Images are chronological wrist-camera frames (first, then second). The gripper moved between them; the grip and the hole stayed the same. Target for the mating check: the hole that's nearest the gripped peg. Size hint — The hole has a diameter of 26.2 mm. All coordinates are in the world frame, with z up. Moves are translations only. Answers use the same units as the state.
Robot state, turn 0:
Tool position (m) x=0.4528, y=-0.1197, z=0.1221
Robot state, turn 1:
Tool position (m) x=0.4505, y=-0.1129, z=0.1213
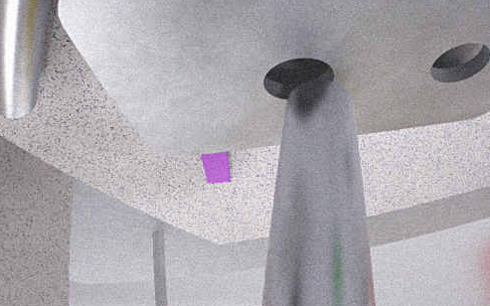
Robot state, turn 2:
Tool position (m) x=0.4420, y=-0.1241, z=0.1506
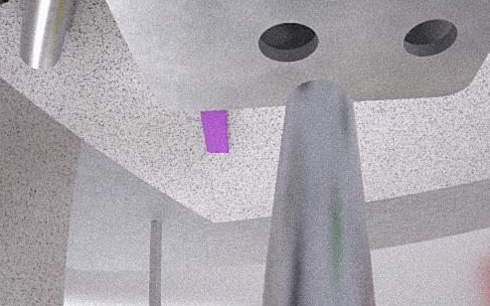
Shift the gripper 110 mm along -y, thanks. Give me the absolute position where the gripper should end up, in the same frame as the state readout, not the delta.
x=0.4420, y=-0.2341, z=0.1506
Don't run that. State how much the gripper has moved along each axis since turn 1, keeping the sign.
x=-0.0085, y=-0.0112, z=0.0293
